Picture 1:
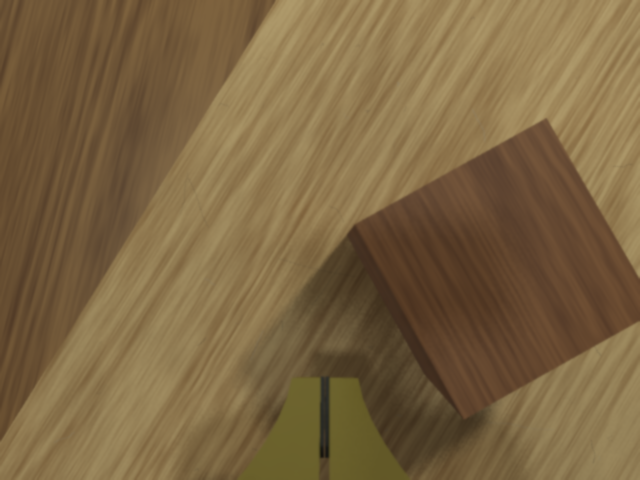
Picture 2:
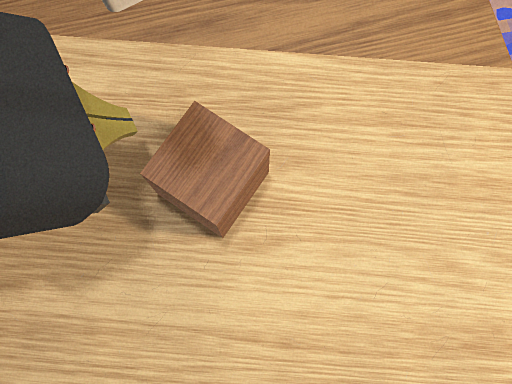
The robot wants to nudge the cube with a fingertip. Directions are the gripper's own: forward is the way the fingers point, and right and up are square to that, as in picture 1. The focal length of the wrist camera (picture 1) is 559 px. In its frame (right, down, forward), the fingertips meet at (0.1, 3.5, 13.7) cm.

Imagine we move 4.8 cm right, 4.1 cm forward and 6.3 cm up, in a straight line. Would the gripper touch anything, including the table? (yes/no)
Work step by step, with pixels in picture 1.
Path of the gripper's tip: (324, 382) to (526, 73)
Height above the table: 4.7 cm to 5.4 cm
After 2.1 cm, a finger hits the cube at (403, 307).
Answer: yes

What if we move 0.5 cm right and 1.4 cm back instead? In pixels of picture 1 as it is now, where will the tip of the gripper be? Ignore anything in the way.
(347, 431)

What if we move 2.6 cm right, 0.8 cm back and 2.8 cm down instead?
(423, 476)
